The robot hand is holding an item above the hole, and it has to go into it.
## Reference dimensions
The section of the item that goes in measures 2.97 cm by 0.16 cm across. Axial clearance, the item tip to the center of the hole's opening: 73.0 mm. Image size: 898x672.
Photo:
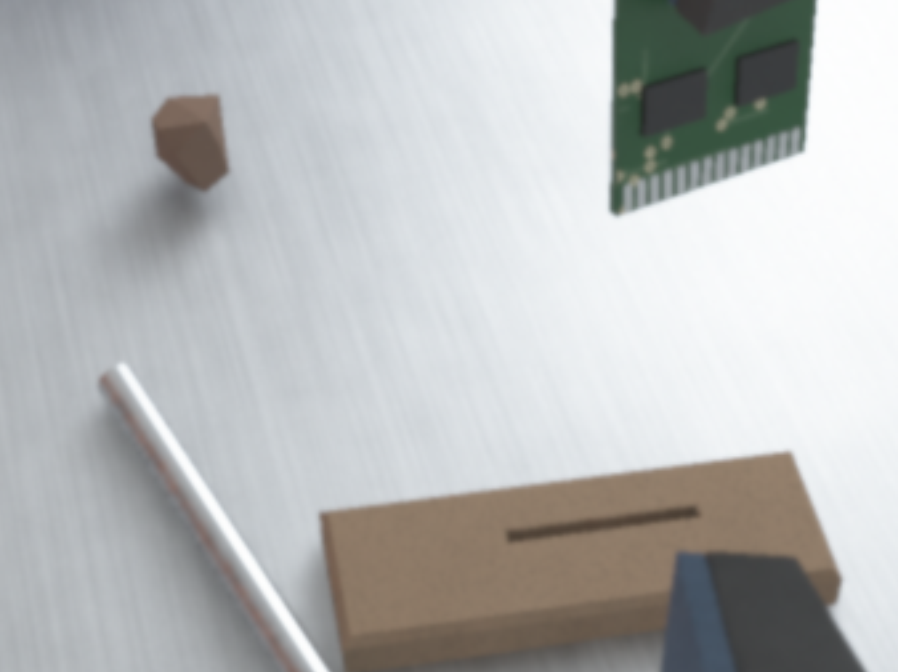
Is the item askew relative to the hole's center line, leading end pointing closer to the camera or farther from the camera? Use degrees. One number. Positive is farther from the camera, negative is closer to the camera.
-11

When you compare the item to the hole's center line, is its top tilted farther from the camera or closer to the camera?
Farther

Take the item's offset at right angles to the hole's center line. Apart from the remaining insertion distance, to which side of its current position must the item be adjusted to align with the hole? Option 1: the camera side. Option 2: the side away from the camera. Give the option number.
2

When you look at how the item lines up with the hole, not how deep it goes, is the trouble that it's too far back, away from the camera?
No

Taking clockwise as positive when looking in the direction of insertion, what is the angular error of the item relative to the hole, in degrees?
-23°

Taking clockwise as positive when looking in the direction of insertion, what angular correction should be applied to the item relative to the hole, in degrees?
23°

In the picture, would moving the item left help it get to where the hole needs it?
Yes

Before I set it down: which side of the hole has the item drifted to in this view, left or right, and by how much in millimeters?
Right, 10 millimeters
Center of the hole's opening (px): (603, 523)
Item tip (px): (709, 183)
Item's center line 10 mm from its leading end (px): (713, 107)
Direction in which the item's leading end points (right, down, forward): [0.01, 0.78, 0.63]
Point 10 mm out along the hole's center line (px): (606, 479)
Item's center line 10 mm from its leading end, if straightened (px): (717, 115)
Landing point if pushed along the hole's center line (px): (665, 569)
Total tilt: 11°
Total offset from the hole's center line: 13 mm
